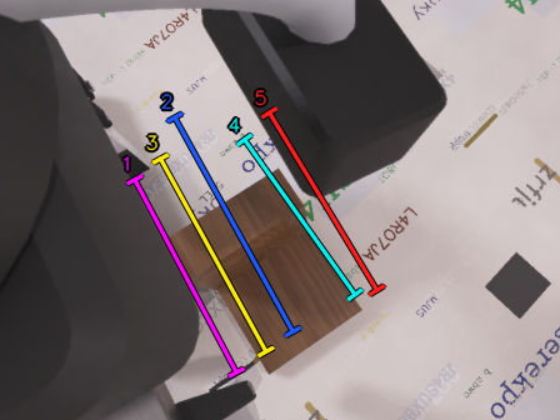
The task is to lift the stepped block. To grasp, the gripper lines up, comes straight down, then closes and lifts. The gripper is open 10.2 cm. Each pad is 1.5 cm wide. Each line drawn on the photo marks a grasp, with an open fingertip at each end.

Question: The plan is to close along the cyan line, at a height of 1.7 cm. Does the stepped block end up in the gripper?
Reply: Yes
